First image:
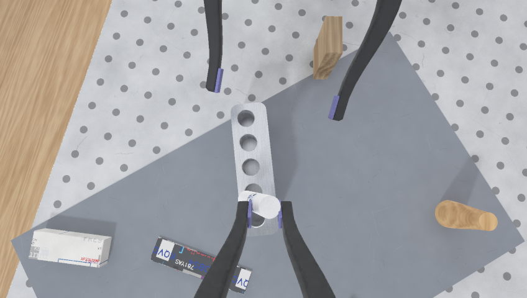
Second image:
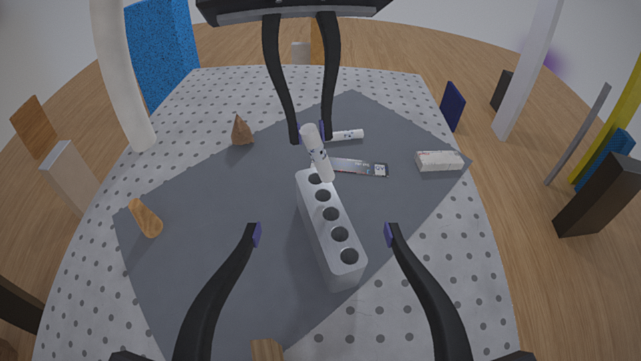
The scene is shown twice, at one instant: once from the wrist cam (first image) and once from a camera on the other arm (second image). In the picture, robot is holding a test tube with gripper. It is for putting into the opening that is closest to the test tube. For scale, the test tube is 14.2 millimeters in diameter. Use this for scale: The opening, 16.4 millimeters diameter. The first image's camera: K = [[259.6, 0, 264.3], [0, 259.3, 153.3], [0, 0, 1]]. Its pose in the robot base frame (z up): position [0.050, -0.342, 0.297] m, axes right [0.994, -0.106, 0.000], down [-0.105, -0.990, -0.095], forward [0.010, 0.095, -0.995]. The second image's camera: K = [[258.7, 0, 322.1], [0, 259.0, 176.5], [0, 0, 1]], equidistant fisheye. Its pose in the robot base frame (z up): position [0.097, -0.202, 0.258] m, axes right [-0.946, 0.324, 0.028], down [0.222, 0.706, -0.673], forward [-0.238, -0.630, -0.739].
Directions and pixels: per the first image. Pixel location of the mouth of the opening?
[253, 192]

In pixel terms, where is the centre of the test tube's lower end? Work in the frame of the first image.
[245, 198]

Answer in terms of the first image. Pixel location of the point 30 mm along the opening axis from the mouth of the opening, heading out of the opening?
[251, 194]

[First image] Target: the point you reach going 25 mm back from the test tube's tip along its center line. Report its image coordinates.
[253, 201]

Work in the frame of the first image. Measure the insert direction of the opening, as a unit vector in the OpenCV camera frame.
[0.00, 0.10, 1.00]

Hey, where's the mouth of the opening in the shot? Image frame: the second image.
[323, 195]

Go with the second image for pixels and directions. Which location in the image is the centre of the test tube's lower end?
[328, 177]

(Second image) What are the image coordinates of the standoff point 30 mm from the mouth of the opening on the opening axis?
[323, 174]

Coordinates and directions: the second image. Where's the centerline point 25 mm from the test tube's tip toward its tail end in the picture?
[321, 161]

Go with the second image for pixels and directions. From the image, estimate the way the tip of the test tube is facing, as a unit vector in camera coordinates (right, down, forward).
[0.27, 0.60, 0.75]

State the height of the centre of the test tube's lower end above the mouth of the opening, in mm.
19.7

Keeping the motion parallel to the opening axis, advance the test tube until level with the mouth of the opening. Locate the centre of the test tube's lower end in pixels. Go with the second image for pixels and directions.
[327, 190]

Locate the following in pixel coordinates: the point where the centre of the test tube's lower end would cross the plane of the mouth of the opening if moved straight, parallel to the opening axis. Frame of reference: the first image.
[247, 197]

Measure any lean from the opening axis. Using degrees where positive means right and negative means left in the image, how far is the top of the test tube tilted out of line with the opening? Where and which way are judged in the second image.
-17°

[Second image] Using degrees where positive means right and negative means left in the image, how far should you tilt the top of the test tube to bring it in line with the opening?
17°

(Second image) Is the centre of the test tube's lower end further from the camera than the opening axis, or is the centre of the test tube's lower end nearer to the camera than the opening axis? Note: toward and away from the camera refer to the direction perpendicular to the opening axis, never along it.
Further

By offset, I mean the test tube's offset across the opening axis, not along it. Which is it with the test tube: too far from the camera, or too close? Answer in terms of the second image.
Too far from the camera, 6.0 mm.

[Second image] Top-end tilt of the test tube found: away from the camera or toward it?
The top end is tilted 5° toward the camera.
